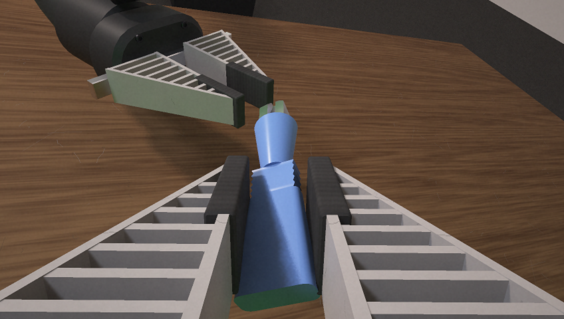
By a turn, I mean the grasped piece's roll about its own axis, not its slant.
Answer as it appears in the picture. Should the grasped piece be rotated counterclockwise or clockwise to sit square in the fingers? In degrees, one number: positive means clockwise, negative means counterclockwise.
+21
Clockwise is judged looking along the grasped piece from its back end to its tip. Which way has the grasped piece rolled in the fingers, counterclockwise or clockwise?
counterclockwise
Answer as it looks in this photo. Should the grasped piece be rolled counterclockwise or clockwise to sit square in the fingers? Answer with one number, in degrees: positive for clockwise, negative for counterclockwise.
+21
